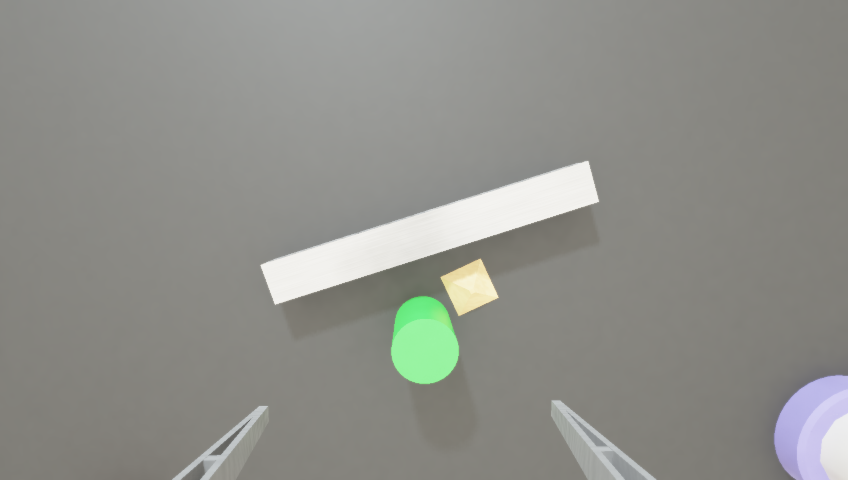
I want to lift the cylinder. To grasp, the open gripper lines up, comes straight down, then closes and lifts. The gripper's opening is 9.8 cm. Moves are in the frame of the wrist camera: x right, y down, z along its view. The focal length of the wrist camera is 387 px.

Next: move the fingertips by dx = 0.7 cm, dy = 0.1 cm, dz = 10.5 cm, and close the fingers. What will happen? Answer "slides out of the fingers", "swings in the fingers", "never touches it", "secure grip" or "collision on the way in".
secure grip

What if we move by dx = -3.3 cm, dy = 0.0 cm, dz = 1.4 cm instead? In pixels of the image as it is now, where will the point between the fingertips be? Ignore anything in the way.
(327, 394)

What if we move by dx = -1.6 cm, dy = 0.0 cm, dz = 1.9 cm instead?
(372, 389)

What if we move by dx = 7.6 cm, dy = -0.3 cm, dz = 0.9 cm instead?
(619, 393)

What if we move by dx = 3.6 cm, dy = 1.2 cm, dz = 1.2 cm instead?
(509, 428)

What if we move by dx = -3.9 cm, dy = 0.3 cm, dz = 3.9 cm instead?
(326, 378)

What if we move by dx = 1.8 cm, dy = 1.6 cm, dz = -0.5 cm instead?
(466, 465)

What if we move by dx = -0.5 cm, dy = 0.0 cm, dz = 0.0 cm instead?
(397, 410)
